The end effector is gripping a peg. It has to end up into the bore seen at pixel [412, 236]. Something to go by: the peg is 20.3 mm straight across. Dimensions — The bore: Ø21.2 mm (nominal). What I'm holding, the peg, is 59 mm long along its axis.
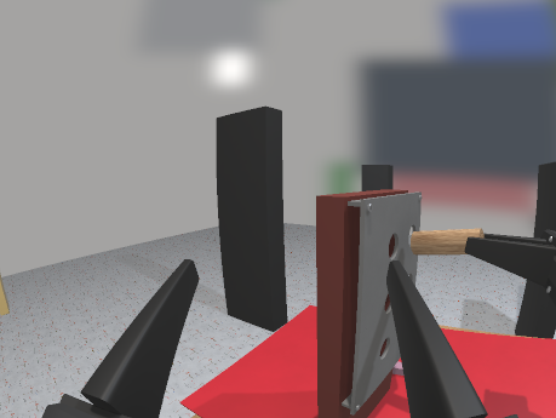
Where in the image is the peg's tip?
(415, 243)

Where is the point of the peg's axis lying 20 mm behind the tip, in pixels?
(436, 242)

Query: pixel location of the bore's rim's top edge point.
(413, 224)

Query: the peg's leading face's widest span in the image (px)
23

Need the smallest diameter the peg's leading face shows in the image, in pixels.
10

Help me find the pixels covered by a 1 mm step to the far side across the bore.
0.3

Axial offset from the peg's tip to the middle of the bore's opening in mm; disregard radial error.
9.2 mm

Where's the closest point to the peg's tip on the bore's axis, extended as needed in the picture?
(421, 237)

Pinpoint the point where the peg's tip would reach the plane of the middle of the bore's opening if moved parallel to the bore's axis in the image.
(405, 241)

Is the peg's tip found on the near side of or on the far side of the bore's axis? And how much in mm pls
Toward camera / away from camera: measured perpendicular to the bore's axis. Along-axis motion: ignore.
Hard to tell from this view: somewhere between 28.0 mm to the near side and 11.0 mm to the near side. I'd look again from closer, or from another side.

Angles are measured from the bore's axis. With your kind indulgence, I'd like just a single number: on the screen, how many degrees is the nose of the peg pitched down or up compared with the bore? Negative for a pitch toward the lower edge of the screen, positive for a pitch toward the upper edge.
-8°

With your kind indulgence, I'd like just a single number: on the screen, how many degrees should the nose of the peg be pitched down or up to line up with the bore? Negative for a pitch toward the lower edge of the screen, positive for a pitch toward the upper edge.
+8°

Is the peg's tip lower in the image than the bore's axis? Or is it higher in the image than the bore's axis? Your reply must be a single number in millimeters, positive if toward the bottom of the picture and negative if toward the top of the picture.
5.8

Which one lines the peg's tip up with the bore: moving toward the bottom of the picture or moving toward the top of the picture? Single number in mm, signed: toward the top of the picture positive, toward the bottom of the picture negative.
5.8

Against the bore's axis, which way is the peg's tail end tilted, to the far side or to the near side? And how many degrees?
9° to the near side

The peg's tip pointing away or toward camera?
away
